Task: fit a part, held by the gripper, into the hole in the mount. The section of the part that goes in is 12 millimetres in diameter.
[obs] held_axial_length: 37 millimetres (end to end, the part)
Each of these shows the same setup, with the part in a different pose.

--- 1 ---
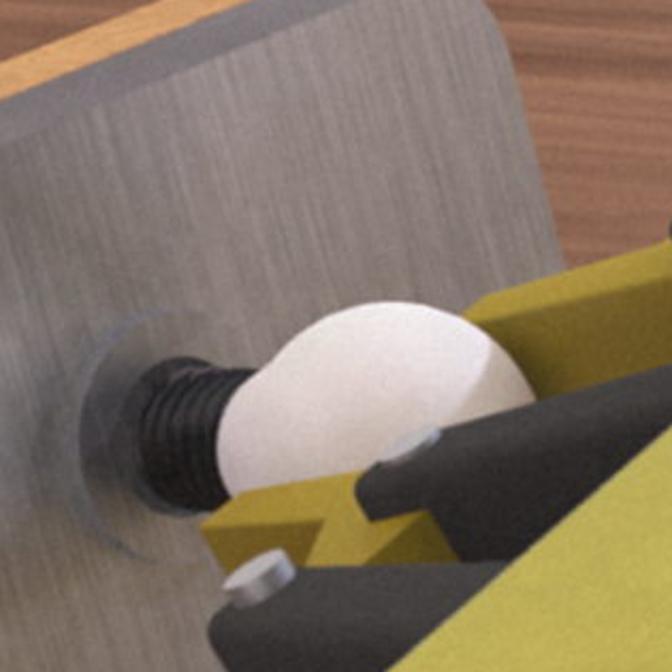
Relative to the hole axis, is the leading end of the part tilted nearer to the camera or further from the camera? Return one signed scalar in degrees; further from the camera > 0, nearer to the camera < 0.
0
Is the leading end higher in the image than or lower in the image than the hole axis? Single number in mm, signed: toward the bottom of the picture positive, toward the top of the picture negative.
0.0

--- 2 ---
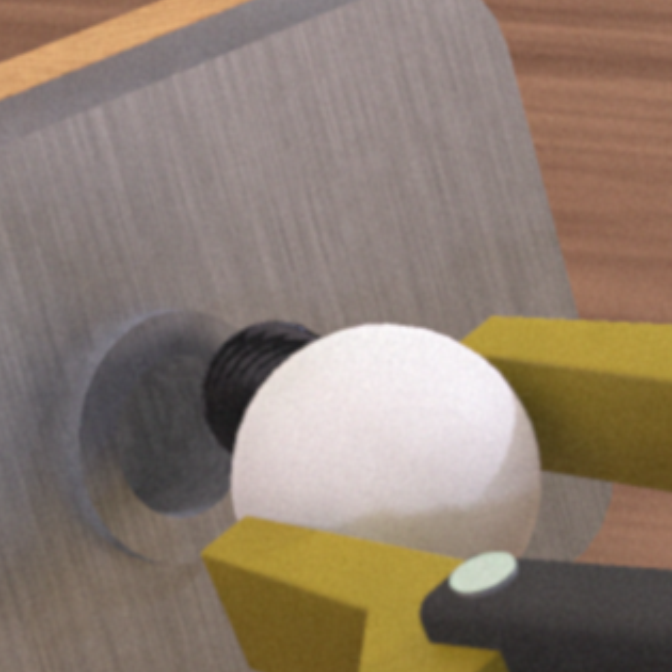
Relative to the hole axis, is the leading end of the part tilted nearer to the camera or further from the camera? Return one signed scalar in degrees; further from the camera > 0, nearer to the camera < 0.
+16
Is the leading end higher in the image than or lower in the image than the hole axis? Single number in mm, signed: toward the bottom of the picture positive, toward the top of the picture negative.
-4.4

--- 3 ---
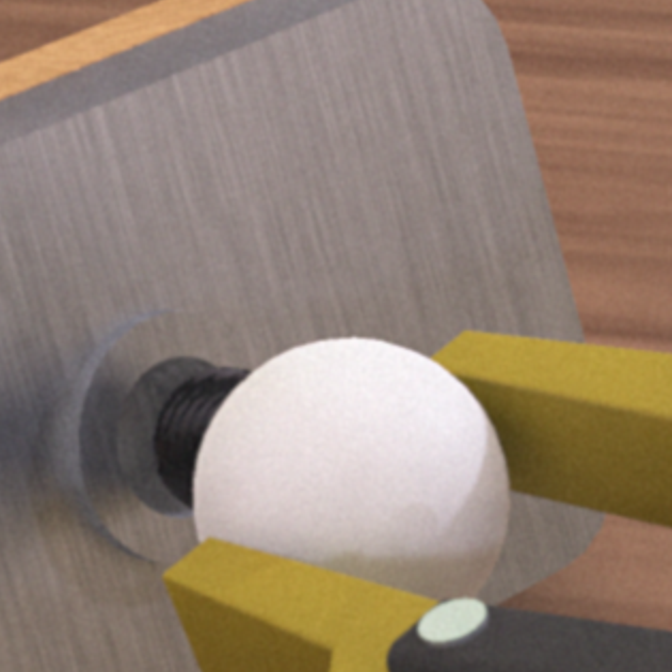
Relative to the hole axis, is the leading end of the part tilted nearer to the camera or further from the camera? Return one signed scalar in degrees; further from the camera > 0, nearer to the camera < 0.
+14
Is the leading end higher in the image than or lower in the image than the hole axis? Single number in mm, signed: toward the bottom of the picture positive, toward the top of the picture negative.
-0.1

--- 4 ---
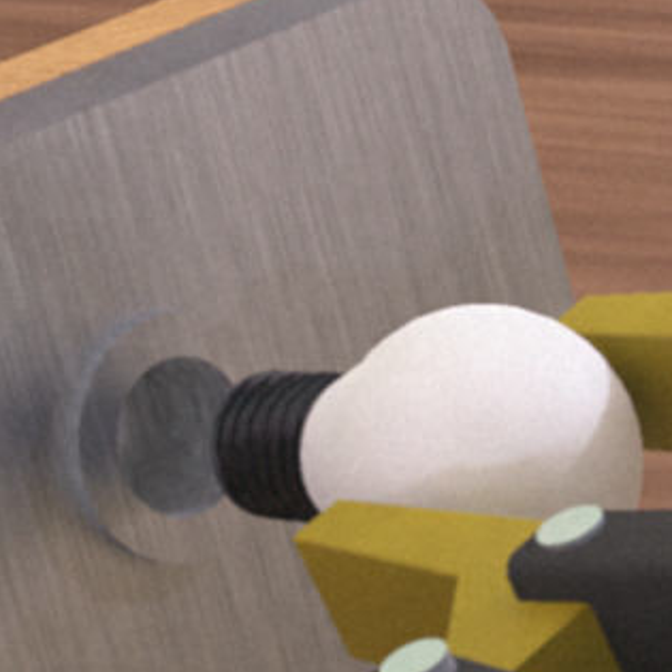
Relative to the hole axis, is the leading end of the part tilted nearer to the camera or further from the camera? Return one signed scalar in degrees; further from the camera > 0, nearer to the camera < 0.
0
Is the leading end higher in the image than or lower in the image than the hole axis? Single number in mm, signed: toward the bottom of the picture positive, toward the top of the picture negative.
0.0
